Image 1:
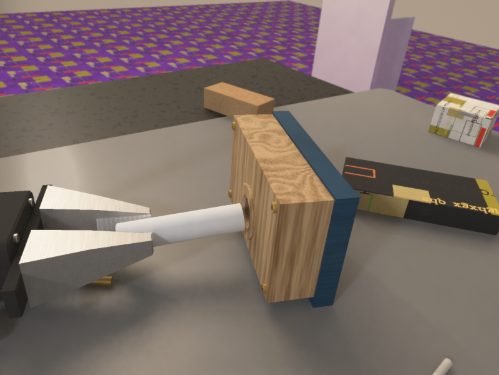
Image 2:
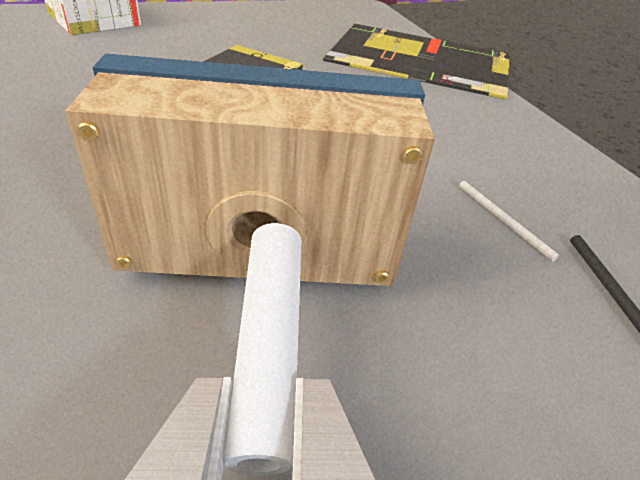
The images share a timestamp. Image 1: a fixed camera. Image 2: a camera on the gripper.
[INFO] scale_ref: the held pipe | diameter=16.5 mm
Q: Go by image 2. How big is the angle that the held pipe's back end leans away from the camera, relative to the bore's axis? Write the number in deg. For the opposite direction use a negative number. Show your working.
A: If it were straight, the held pipe would be seen about 42° from end-on
It's seen about 48° from end-on
Its back end leans 48 - 42 = 6° further from the camera, so its tip points nearer to the camera
Final answer: 6

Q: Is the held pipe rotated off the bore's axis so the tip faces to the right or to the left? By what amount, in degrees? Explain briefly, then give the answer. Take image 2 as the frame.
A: Tip at (276, 240)
50 mm back along its center line: (265, 381)
If it were straight, that would be at (264, 371)
The difference has a component of 2.9 px to the right
At about 3.85 px/mm, that's 2.9 / 3.85 = 0.8 mm
Its back end leans asin(0.8 / 50) = 1° that way, so its tip points to the left
Final answer: Left, 1°

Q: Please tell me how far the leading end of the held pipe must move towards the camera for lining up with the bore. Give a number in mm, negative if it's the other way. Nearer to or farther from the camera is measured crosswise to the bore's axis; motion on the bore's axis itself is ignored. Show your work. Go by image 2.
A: Image 2: tip at (276, 240), bore at (256, 234)
Image 1: tip at (241, 216), bore at (245, 211)
Let g be the gap along the axis, d the offset away from image 2's camera, and s the offset to the right in image 2
s ≈ 7.0 mm
In image 2 it looks 1.1 mm out along the axis: 0.67 g + 0.75 d - 0.02 s = 1.1
In image 1 it looks 2.6 mm out along the axis: 0.98 g + 0.14 d - 0.17 s = 2.6
Solving: g = 4.2 mm, d = -2.1 mm
Final answer: -2.1
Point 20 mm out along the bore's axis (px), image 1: (213, 214)
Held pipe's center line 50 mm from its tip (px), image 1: (156, 231)
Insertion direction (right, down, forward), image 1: [0.97, -0.06, 0.23]
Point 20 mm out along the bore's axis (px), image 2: (250, 276)
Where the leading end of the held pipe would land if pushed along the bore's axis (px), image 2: (277, 232)
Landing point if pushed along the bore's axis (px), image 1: (248, 216)

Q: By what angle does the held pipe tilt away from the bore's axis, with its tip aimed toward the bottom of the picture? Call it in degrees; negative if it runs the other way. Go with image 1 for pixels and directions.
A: -5

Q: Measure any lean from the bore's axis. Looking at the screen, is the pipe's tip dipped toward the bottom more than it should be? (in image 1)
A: No

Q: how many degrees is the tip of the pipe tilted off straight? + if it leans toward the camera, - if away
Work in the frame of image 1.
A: +3°

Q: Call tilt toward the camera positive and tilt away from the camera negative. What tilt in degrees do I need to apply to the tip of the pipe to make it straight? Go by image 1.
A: -3°
